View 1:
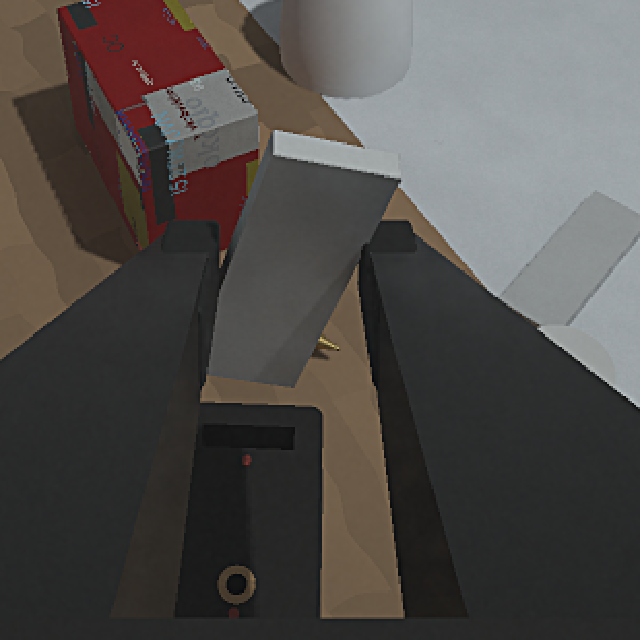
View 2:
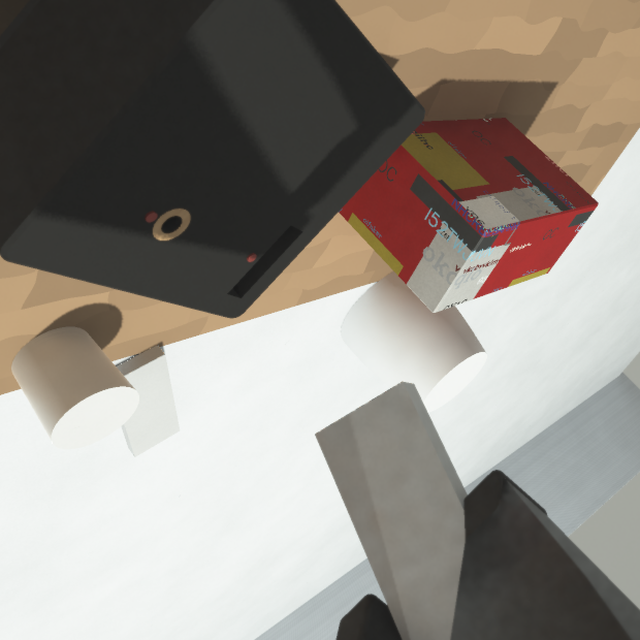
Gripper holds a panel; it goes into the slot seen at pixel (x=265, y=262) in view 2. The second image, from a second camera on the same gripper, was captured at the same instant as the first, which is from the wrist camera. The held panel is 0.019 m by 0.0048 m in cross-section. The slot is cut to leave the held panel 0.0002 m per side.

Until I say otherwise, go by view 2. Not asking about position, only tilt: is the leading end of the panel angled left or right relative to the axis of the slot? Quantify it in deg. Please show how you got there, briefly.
Leading end at (364, 408)
30 mm back along its center line: (437, 569)
If it were straight, that would be at (477, 541)
The difference has a component of 49.4 px left
At about 6.2 px/mm, that's 49.4 / 6.2 = 8.0 mm
Its rear end leans asin(8.0 / 30) = 15° that way, so its leading end points right
=> Right, 15 degrees

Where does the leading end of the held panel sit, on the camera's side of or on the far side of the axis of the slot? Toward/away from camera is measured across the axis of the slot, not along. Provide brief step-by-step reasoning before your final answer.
View 2: leading end at (364, 408), slot at (265, 262)
View 1: leading end at (241, 368), slot at (248, 436)
Let g be the gap along the axis, d the offset away from view 2's camera, and s the offset to the right in view 2
s ≈ -3.8 mm
In view 2 it looks 29.9 mm out along the axis: 0.86 g + 0.5 d + 0.01 s = 29.9
In view 1 it looks 11.3 mm out along the axis: 0.52 g + 0.79 d + 0.32 s = 11.3
Solving: g = 41.5 mm, d = -11.5 mm
=> Camera's side

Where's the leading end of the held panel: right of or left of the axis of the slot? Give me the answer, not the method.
Left
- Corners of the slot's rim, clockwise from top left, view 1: (203, 423), (295, 427), (294, 450), (200, 446)
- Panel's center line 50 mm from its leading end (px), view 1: (321, 188)
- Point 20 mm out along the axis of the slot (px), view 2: (324, 330)
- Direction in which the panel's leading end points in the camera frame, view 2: [-0.43, -0.86, 0.29]
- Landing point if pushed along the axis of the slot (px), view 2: (231, 252)
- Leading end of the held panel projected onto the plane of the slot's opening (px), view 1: (247, 489)

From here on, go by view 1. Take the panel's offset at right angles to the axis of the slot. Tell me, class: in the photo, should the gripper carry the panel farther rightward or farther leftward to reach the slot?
It should carry it farther rightward.

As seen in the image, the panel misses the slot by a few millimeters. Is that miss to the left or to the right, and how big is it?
To the left, 0.6 mm
